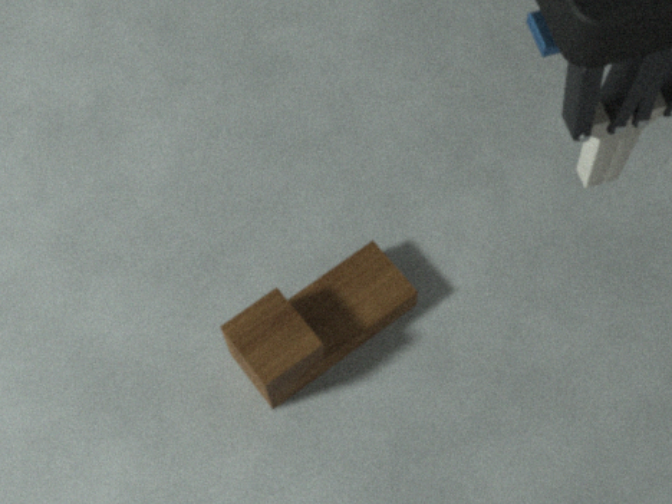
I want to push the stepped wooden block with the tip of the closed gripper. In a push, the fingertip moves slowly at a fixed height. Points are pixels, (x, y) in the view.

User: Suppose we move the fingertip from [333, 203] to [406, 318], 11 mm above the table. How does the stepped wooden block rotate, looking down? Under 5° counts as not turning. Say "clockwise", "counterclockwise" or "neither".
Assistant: clockwise
